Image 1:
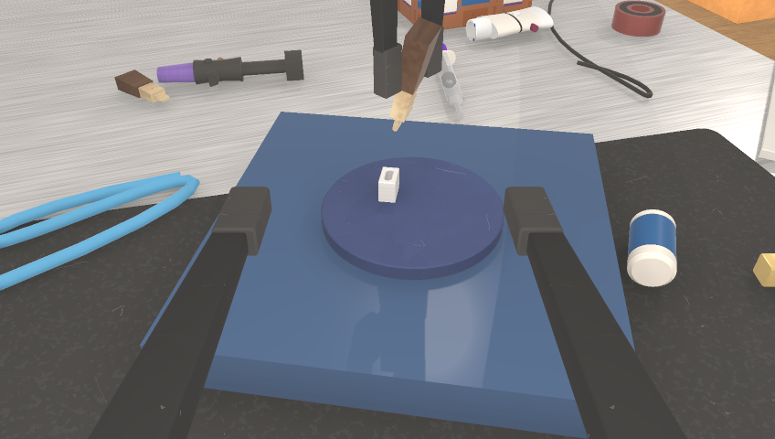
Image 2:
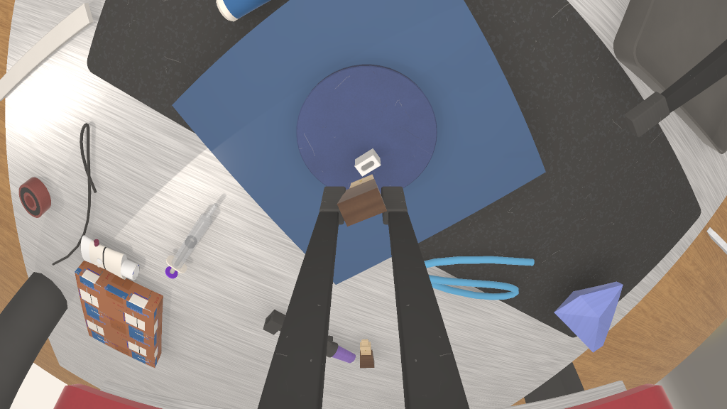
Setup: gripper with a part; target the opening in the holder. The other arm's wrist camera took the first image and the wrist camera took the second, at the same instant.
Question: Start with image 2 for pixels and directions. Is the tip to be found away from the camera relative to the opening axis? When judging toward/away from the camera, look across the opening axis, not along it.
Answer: no
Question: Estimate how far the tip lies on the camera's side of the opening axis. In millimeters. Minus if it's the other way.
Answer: 3.2
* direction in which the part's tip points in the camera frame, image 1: [-0.20, 0.65, 0.73]
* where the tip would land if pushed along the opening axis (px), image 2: (364, 161)
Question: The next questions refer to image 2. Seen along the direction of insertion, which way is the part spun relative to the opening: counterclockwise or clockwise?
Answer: It's spun clockwise.
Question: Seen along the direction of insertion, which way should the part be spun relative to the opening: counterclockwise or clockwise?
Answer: It should be spun counterclockwise.
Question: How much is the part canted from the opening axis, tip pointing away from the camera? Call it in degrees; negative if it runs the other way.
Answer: 15.7
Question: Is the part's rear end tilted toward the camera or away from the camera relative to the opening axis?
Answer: toward
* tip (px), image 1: (396, 127)
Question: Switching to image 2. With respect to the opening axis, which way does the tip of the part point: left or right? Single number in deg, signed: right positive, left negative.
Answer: 1.0
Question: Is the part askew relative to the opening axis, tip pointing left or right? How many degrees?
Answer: 1.0° right
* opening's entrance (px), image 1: (388, 174)
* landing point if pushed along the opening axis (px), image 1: (396, 175)
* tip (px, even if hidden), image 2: (364, 181)
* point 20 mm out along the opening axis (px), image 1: (388, 138)
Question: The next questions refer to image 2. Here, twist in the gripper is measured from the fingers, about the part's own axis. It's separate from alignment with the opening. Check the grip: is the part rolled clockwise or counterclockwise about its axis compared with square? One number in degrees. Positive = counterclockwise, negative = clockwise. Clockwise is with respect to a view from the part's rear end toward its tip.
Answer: 22.9
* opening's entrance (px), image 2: (367, 166)
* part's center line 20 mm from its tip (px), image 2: (363, 190)
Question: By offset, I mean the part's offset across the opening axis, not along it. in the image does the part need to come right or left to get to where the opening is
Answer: right
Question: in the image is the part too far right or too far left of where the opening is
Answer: too far left
